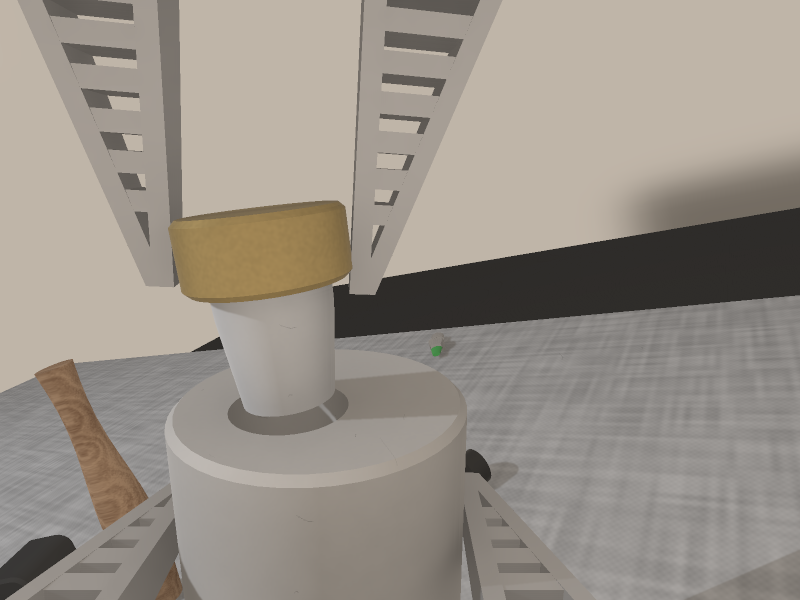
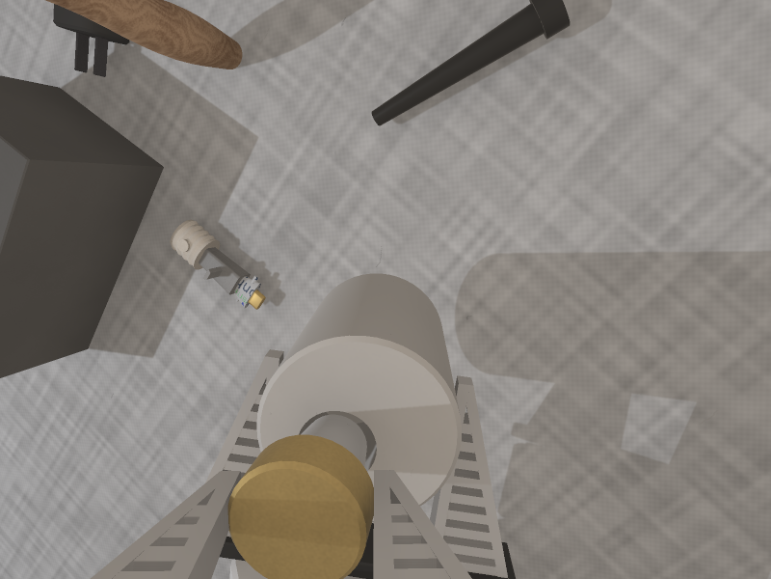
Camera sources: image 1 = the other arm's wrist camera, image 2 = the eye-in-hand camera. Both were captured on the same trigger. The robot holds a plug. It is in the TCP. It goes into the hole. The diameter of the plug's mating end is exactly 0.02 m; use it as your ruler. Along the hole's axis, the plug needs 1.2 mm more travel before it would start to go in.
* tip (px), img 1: (290, 395)
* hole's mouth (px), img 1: (289, 406)
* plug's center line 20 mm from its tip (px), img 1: (271, 286)
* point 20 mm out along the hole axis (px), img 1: (283, 294)
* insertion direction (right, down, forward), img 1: [0.00, 0.97, 0.25]
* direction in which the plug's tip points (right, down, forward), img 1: [0.11, 0.97, 0.24]
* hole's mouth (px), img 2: (336, 447)
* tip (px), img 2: (335, 443)
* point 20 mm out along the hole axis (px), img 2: (323, 496)
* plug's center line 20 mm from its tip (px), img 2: (313, 490)
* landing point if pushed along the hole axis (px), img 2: (336, 441)
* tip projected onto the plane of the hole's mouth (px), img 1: (290, 401)
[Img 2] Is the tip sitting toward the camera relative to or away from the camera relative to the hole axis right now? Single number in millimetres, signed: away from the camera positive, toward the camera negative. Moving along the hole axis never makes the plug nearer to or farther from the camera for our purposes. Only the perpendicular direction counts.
-1.7
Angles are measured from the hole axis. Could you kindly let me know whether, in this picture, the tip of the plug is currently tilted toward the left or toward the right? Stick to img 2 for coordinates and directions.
The tip is tilted toward the right.
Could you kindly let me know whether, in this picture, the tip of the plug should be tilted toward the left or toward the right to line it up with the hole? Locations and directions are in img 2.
The tip should be tilted toward the left.
